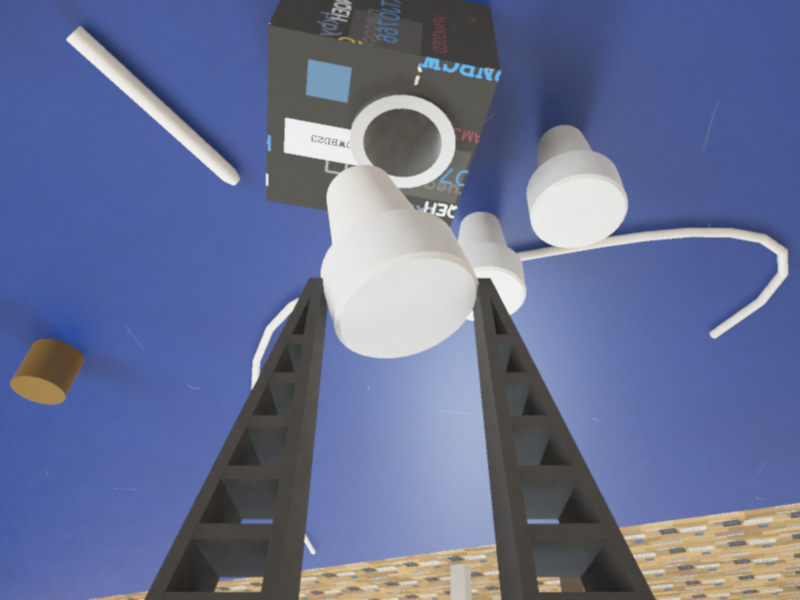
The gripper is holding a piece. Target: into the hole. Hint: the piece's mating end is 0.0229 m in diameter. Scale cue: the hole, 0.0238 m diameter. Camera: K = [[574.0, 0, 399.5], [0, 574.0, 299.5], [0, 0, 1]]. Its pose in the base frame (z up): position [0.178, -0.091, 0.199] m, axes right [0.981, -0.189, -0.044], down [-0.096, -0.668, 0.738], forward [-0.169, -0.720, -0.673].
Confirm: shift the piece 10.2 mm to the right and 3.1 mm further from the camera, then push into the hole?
No. Swing the piece's back end 19° to the left and 2° further from the camera, pivoting on its tip. Then make that move, and guide it straight in.
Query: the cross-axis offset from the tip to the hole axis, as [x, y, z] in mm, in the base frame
[8.8, -6.0, 0.0]
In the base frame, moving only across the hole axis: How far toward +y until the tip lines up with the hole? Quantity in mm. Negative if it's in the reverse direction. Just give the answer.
-6.0
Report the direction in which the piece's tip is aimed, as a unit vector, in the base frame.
[-0.33, 0.06, -0.94]
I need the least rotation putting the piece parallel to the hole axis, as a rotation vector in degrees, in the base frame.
[-4, -19, 0]
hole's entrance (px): [402, 144]
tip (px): [360, 193]
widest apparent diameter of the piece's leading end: 67 px
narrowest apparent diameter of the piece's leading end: 53 px
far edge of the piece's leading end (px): [358, 220]
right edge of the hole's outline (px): [441, 149]
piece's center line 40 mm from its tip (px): [405, 303]
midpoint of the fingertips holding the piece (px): [400, 292]
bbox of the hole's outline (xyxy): [363, 108, 441, 177]
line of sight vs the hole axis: 33°
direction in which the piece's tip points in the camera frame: [-0.29, -0.71, 0.65]
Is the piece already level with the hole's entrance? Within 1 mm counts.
no
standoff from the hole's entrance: 30.2 mm
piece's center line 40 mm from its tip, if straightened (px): [343, 309]
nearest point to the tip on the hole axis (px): [397, 208]
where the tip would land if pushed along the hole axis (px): [369, 131]
